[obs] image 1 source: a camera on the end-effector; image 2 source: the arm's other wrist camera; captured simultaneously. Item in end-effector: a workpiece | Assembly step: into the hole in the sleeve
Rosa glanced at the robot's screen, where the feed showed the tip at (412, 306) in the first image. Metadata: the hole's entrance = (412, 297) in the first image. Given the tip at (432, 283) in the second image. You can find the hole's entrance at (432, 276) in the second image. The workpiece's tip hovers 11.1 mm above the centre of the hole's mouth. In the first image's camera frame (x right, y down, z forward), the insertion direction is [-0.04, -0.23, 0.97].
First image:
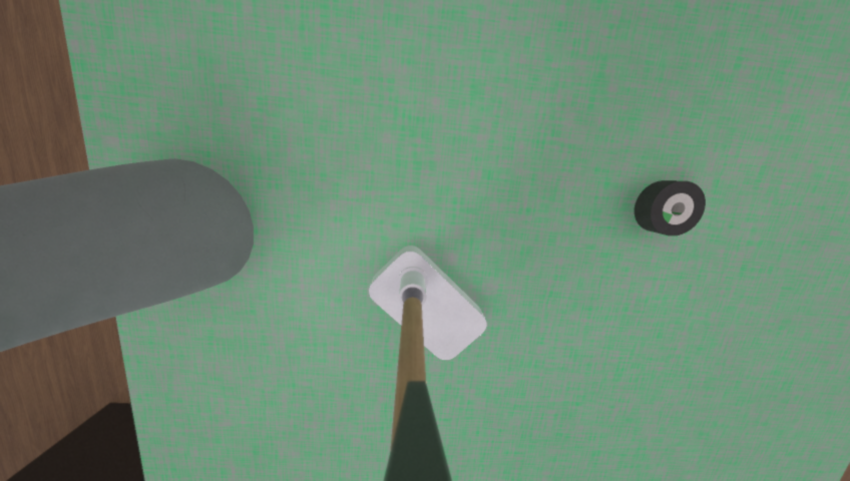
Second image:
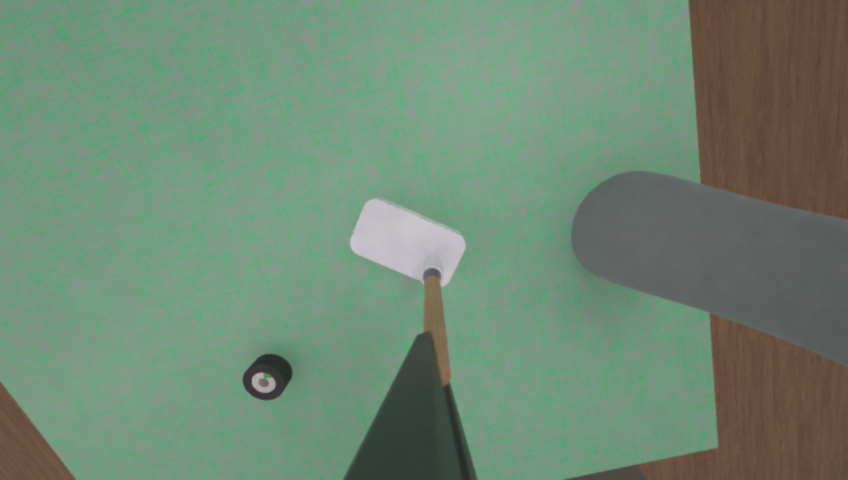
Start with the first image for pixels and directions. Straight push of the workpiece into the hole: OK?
Yes. It's lined up and straight, so push it straight in.
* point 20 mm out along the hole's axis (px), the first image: (412, 314)
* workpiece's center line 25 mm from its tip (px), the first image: (412, 331)
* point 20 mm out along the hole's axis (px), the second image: (432, 289)
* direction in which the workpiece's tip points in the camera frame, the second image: [0.01, -0.24, 0.97]
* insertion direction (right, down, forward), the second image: [0.01, -0.24, 0.97]
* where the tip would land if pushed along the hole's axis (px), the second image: (432, 276)
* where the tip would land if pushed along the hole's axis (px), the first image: (412, 297)
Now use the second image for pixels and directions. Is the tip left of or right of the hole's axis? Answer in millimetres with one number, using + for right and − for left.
0
